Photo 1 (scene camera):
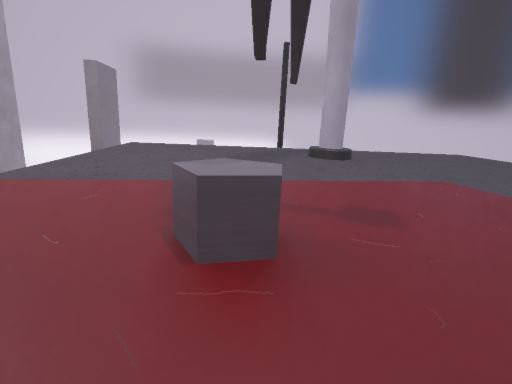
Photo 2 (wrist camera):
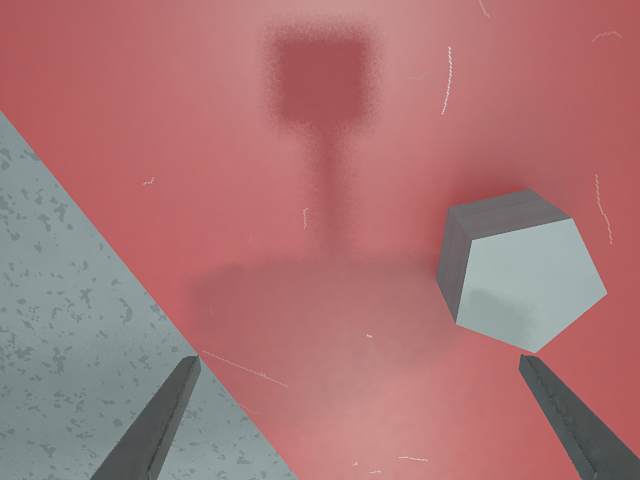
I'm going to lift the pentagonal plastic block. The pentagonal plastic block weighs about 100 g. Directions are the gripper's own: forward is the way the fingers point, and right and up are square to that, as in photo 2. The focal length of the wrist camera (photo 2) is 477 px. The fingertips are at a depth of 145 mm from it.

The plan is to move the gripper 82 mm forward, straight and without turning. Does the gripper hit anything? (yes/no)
yes

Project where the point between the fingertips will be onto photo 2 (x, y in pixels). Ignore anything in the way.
(349, 254)
